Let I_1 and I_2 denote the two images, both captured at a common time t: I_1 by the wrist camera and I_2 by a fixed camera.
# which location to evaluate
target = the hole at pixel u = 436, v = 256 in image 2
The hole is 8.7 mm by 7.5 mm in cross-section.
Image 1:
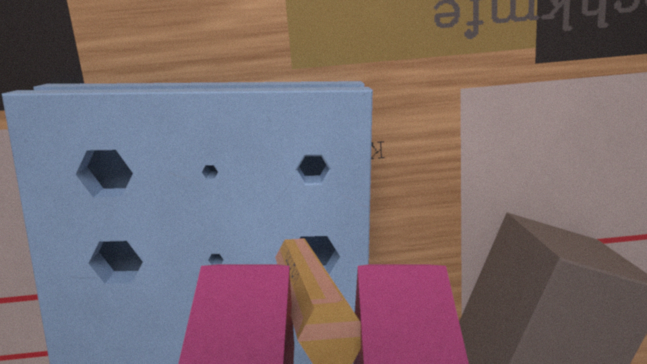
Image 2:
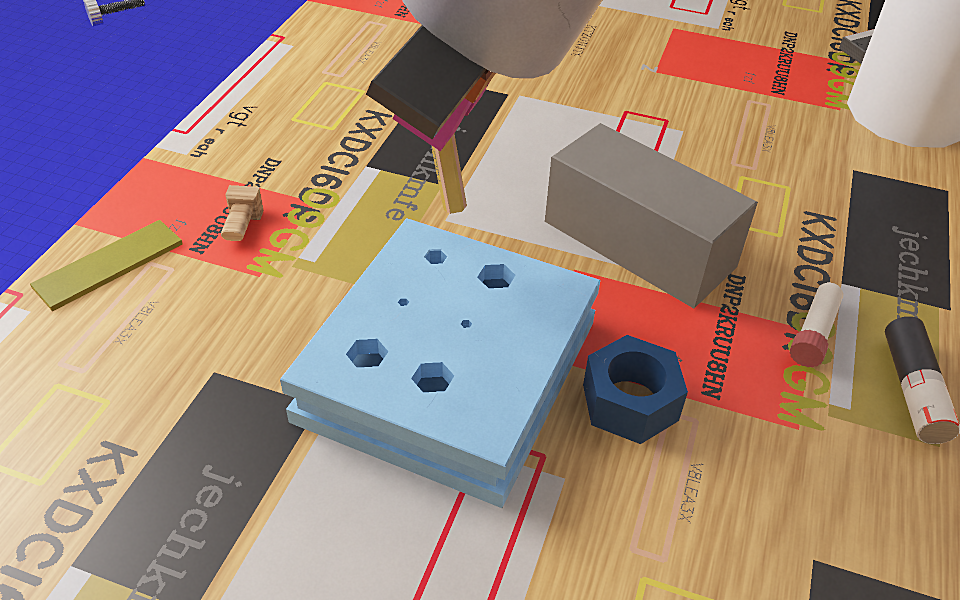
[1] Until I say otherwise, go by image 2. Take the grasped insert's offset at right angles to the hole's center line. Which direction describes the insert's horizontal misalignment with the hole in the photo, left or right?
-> Right
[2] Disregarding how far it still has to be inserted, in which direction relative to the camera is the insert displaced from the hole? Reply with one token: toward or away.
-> toward
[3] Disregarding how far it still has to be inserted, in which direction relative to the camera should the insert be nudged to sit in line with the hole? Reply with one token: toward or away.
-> away
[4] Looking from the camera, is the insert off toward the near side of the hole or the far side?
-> Near side
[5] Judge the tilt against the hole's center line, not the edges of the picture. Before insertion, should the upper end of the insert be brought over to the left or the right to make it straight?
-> right
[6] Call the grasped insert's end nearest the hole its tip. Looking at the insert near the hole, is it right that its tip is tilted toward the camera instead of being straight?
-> Yes
